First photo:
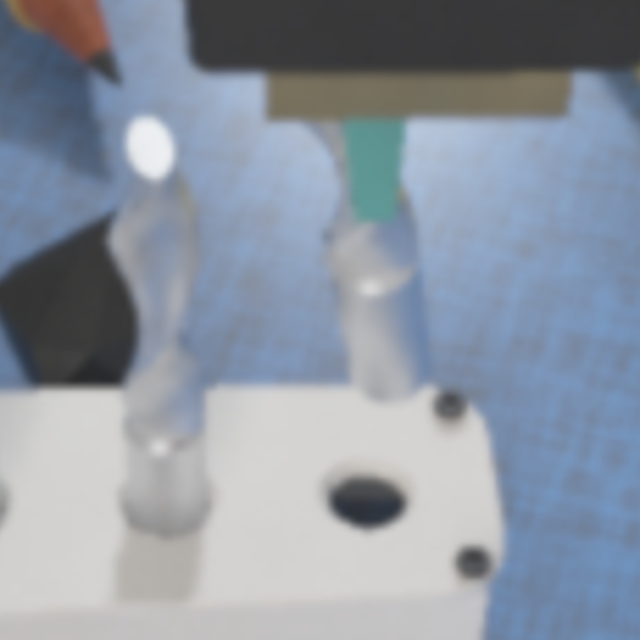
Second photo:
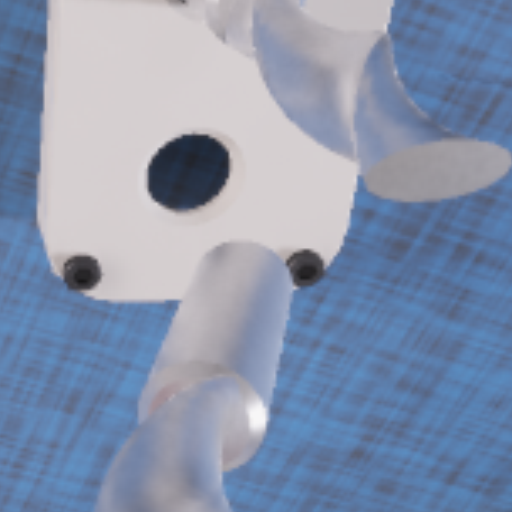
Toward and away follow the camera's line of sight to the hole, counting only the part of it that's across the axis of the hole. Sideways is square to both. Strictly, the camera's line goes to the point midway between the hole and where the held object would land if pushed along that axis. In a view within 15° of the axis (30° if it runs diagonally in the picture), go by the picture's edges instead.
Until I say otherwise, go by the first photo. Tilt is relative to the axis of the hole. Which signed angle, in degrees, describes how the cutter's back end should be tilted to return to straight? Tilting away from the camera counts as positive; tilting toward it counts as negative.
+23°
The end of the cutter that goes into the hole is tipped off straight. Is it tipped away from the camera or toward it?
away
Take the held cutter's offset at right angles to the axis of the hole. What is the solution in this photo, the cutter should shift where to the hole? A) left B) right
A
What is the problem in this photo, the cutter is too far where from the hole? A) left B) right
B
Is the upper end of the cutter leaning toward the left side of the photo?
Yes
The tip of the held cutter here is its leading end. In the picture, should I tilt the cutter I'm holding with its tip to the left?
Yes
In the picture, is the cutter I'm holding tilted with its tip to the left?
No
